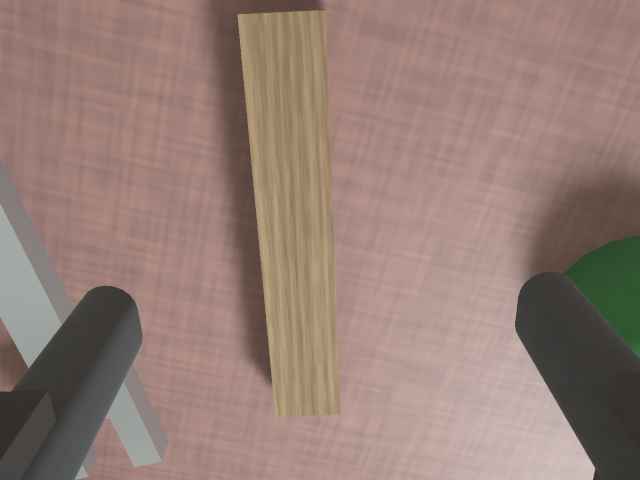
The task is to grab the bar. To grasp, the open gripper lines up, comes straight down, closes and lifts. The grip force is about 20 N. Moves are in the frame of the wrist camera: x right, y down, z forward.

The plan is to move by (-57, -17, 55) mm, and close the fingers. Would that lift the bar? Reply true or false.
false

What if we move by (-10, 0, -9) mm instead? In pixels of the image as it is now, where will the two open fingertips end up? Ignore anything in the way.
(88, 323) and (485, 311)

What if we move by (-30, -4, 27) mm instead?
(66, 291) and (378, 281)

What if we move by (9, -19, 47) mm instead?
(214, 240) and (494, 231)

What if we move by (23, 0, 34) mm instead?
(251, 303) and (552, 294)

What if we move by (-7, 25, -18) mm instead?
(85, 446) and (511, 434)

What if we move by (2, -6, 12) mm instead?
(164, 290) and (508, 280)

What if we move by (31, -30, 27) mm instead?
(275, 204) and (588, 194)
